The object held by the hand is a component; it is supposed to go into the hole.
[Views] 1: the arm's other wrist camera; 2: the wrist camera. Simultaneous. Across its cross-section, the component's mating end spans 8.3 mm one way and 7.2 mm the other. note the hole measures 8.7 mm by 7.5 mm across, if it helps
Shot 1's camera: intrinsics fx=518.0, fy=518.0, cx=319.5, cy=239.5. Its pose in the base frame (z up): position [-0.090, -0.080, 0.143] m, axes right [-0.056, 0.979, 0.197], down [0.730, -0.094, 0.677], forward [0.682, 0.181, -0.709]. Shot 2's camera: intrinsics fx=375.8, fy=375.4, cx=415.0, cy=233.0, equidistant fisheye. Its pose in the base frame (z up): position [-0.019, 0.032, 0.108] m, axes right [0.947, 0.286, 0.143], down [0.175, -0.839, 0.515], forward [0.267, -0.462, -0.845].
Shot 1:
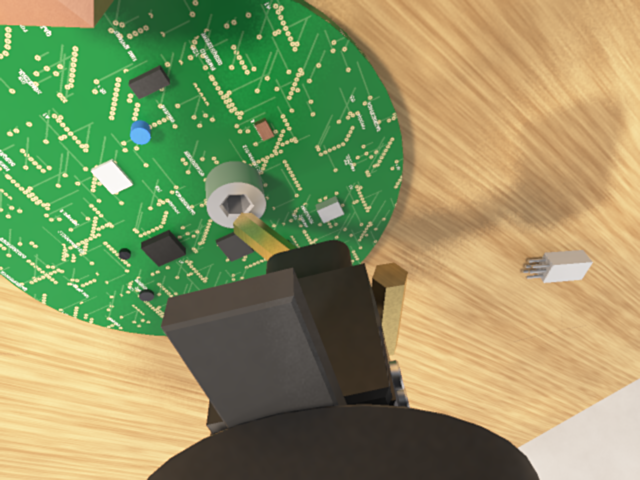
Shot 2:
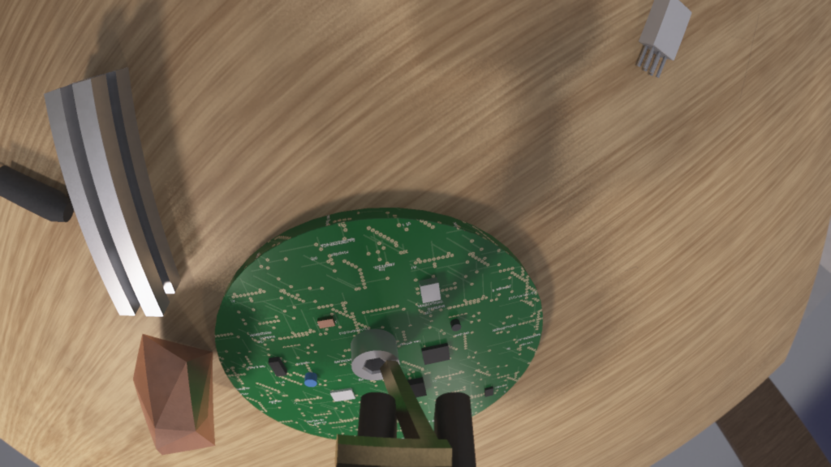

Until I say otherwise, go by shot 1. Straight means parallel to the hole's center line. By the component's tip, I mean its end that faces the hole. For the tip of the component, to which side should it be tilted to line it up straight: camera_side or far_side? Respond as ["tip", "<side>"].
["tip", "camera_side"]

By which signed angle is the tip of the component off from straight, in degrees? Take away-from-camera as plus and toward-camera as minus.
+2.6°

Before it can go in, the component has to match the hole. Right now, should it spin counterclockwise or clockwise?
counterclockwise

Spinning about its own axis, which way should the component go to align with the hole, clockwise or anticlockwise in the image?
It should go anticlockwise.

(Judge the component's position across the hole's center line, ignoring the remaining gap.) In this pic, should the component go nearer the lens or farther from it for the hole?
Nearer

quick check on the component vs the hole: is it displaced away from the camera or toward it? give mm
away from the camera, 5.3 mm

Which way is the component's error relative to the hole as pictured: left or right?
Right

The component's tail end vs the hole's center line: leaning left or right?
Right
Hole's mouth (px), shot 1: (236, 206)
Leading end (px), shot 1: (242, 222)
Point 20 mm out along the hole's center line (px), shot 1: (242, 251)
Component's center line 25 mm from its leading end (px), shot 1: (293, 263)
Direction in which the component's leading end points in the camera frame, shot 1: [-0.67, -0.49, 0.56]
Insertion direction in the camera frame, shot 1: [-0.20, -0.68, 0.71]
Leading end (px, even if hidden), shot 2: (390, 369)
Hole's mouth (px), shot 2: (375, 366)
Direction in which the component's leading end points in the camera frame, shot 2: [-0.21, 0.00, 0.98]
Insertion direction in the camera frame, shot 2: [-0.14, -0.51, 0.85]
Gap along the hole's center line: 1.8 mm
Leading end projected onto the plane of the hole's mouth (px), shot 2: (390, 365)
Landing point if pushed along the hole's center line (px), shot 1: (241, 218)

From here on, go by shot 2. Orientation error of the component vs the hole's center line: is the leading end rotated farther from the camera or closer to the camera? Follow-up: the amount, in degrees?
30.5° farther
